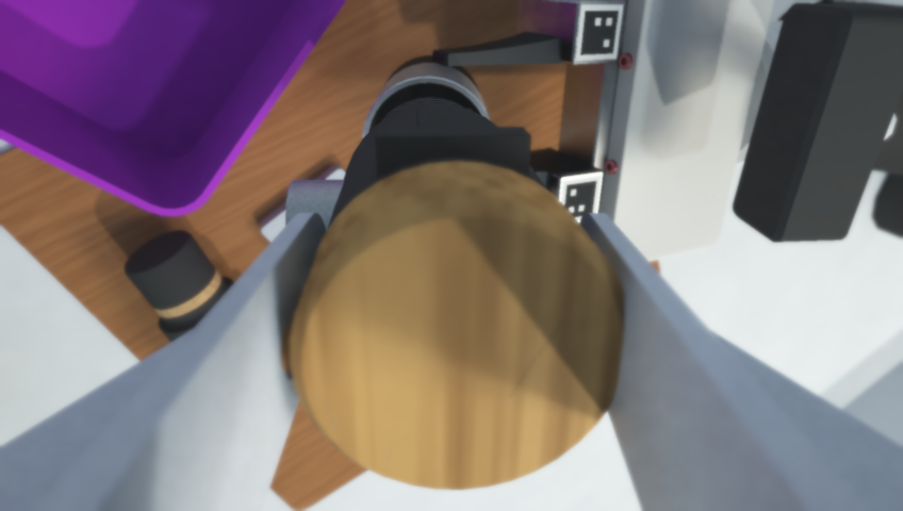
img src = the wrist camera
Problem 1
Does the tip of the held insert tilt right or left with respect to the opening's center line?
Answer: left

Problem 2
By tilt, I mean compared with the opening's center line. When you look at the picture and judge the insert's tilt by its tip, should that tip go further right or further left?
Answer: The tip should go further right.

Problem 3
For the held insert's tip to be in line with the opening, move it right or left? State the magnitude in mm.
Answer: 0.7 mm left

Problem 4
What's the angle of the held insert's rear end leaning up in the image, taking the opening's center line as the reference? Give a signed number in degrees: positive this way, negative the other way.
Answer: 1

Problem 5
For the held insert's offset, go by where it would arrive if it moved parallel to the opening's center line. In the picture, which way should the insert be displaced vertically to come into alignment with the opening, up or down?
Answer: Down
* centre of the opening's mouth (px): (428, 144)
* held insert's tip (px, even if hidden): (429, 158)
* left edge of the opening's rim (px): (368, 145)
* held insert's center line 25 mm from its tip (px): (435, 192)
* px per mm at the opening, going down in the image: 3.8
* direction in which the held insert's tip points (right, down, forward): [-0.08, -0.40, 0.91]
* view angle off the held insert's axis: 15 degrees

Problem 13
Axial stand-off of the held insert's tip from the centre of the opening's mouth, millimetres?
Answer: Unclear from nearly end-on: probably 8 to 25 mm. A look from the side would settle it.
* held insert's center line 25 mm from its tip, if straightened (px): (427, 194)
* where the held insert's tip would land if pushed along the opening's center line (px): (431, 137)
